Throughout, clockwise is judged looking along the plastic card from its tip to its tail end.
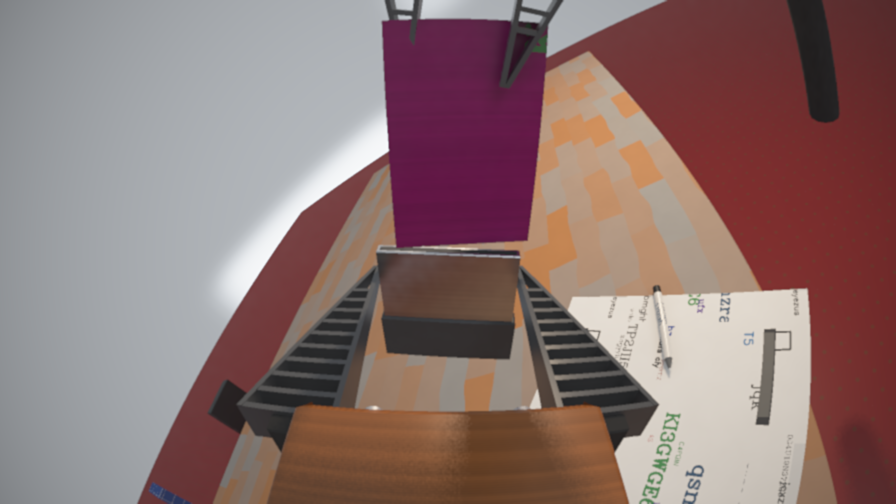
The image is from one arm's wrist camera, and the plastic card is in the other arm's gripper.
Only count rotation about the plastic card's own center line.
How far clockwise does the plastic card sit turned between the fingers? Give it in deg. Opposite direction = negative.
+9.8
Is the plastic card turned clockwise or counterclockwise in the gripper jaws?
Clockwise
